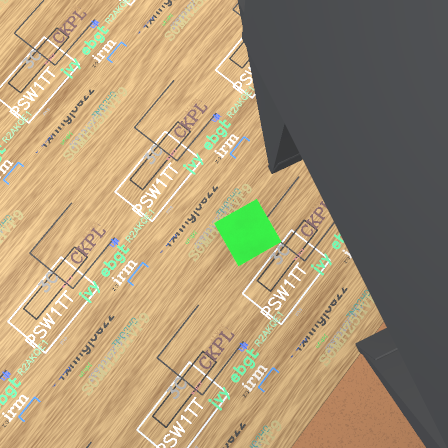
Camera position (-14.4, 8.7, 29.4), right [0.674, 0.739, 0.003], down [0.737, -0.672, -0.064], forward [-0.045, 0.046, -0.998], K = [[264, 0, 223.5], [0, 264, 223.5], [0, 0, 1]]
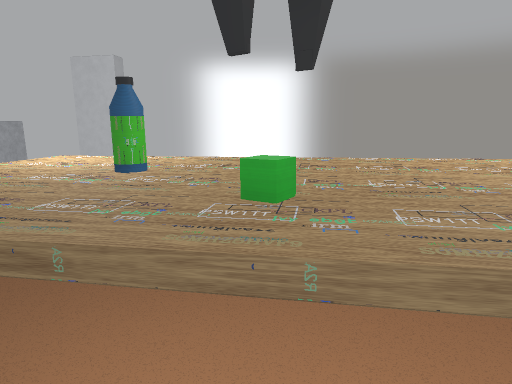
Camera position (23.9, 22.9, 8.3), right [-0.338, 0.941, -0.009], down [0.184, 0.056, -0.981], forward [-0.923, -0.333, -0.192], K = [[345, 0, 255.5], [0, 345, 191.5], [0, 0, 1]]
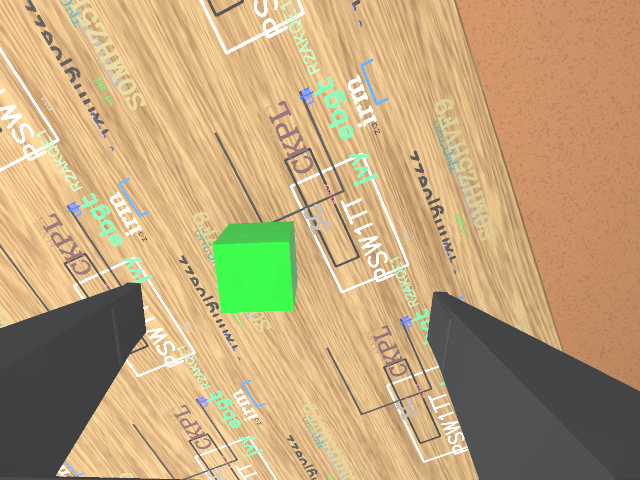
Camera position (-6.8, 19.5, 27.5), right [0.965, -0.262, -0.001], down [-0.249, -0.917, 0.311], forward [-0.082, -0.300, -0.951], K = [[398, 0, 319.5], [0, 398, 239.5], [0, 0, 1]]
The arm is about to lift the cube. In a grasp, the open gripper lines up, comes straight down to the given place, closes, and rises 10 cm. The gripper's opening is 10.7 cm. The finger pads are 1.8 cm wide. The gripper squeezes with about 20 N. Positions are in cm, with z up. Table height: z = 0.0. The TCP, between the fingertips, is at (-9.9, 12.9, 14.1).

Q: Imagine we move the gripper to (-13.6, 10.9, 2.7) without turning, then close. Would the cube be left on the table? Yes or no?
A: No
